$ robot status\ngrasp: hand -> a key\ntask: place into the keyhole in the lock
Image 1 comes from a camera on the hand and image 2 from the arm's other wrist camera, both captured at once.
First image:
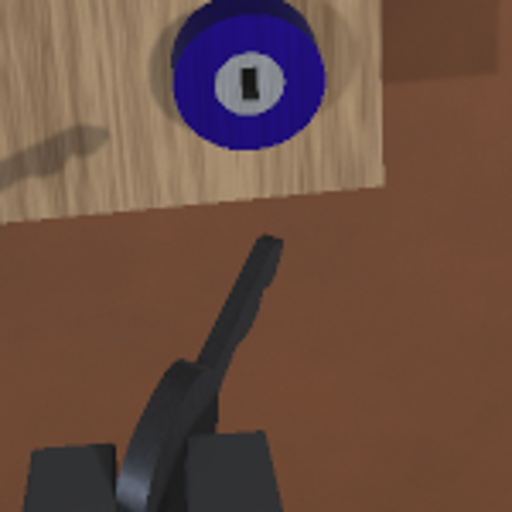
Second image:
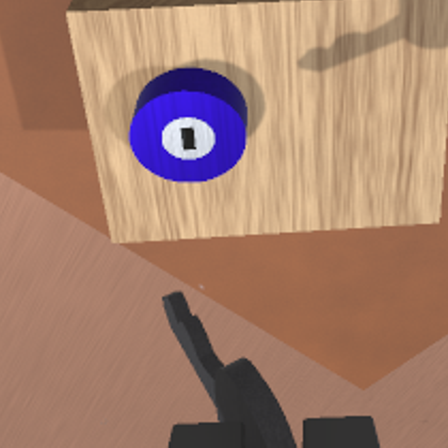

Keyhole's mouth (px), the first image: (249, 84)
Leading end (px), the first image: (273, 241)
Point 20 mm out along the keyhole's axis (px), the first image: (262, 149)
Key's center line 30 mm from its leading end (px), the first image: (180, 435)
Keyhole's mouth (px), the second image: (188, 138)
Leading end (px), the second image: (169, 298)
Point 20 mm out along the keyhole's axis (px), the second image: (178, 205)
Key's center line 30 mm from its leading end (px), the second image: (247, 429)
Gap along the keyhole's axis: 42 mm
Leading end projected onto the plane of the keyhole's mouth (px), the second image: (191, 137)
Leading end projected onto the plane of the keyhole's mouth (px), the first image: (244, 86)
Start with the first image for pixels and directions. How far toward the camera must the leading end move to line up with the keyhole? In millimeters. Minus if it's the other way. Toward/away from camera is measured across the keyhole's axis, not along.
0
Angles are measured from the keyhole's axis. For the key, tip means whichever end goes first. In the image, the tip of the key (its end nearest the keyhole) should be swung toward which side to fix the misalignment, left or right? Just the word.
left
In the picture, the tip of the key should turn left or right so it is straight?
left
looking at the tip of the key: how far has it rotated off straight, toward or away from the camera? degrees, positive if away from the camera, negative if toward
-9°
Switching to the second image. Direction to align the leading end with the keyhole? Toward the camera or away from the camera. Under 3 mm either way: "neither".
neither
